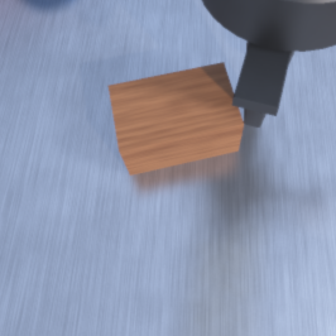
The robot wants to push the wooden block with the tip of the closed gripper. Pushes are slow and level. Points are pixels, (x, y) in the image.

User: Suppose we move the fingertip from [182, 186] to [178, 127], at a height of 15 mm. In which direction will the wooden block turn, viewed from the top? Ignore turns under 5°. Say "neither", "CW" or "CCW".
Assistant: neither
